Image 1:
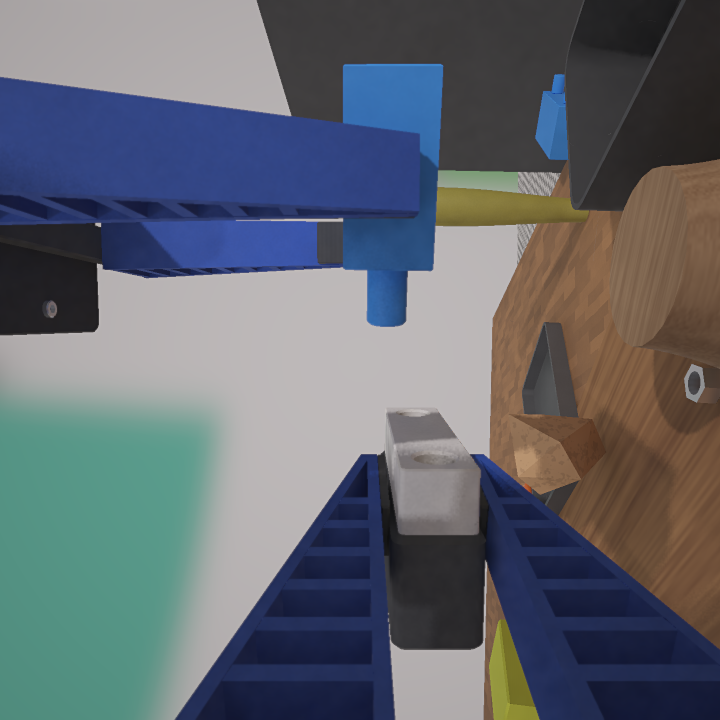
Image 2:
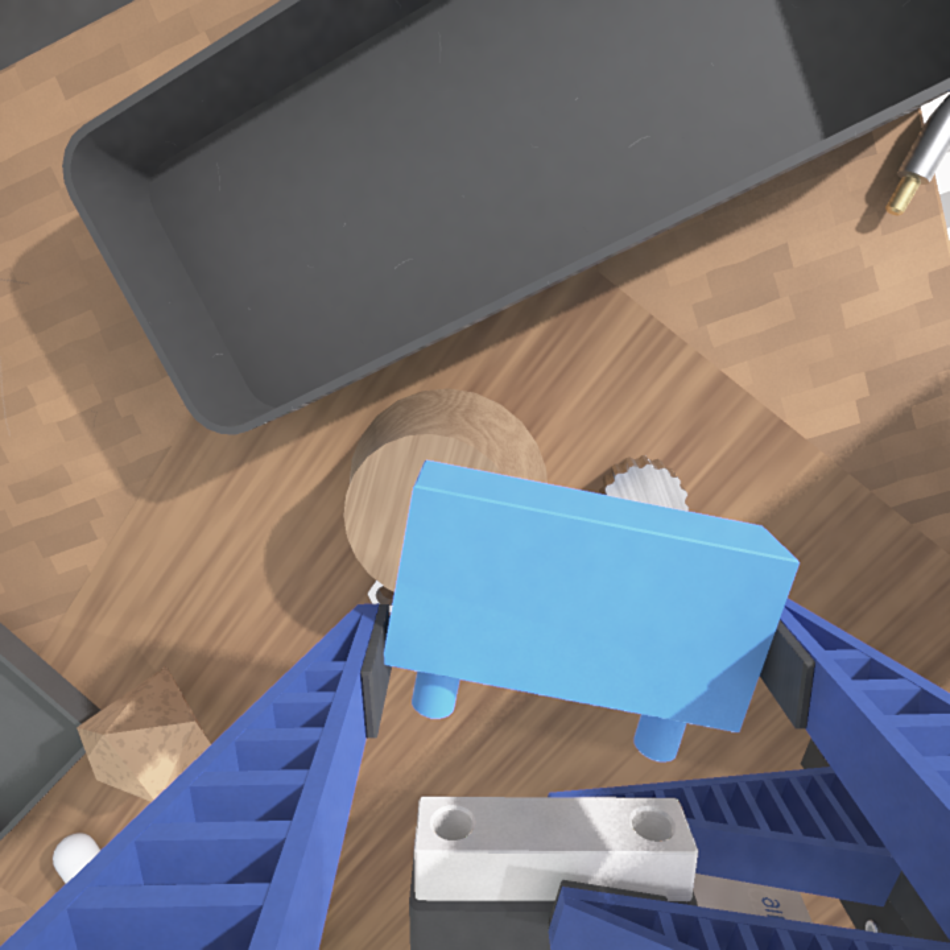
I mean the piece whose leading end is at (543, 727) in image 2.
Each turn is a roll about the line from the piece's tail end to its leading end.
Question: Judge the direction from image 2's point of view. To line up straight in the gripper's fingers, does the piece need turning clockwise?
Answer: no
